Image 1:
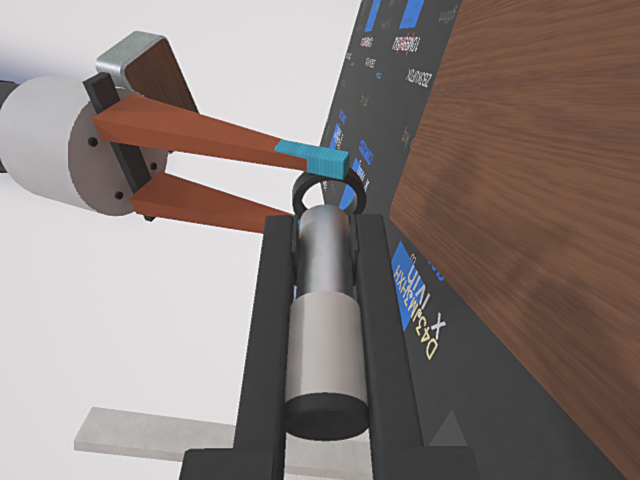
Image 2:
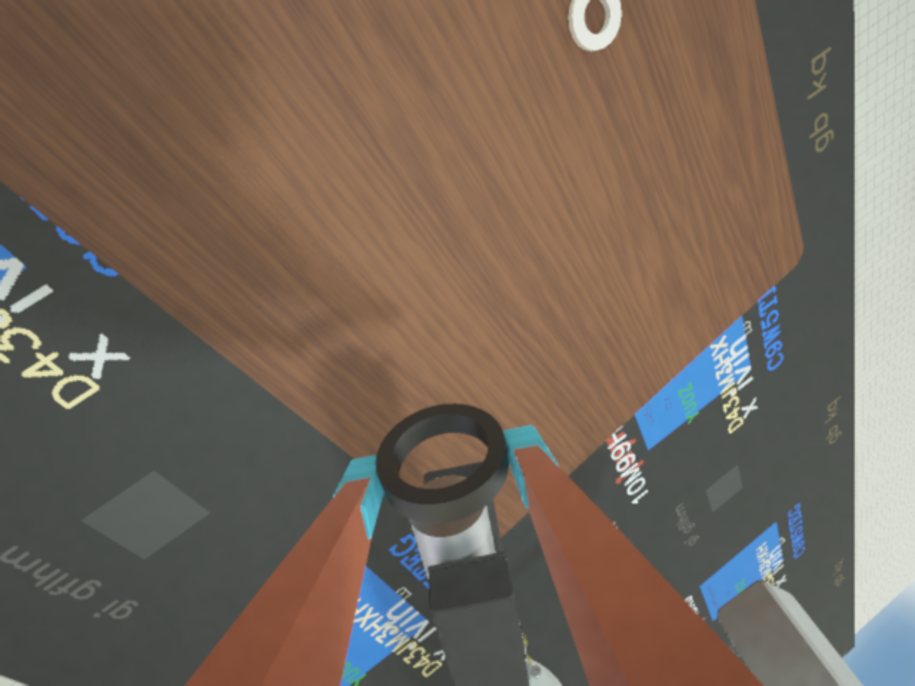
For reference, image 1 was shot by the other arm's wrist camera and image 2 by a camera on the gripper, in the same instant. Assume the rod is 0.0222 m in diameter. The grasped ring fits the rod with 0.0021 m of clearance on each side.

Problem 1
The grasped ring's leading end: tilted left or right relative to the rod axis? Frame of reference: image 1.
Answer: right
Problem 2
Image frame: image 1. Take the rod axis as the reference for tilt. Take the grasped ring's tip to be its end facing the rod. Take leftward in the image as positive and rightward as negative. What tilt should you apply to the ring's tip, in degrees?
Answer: 5.1°
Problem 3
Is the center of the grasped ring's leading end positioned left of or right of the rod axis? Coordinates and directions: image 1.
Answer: right
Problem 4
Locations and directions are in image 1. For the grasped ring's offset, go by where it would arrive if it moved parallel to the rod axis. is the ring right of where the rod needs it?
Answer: yes
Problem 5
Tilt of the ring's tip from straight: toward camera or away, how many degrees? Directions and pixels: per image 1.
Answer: Toward, 1.7°
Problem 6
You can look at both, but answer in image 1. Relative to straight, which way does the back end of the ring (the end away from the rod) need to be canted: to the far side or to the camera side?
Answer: Camera side
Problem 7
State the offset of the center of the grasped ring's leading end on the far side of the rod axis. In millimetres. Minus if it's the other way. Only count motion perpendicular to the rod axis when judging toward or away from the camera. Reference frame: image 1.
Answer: -2
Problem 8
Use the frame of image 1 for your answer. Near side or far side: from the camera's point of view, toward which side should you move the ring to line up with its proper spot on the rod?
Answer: Far side
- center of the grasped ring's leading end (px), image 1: (329, 203)
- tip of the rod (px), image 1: (324, 222)
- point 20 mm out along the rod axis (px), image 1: (324, 195)
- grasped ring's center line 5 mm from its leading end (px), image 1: (328, 197)
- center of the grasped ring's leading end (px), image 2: (445, 467)
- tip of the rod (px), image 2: (446, 504)
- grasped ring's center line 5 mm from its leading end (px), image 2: (441, 455)
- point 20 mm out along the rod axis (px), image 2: (433, 451)
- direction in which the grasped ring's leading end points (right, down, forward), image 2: [0.18, 0.81, 0.55]
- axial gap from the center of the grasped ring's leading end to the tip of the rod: 11 mm
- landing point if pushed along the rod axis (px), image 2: (452, 496)
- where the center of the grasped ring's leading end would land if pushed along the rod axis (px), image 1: (329, 219)
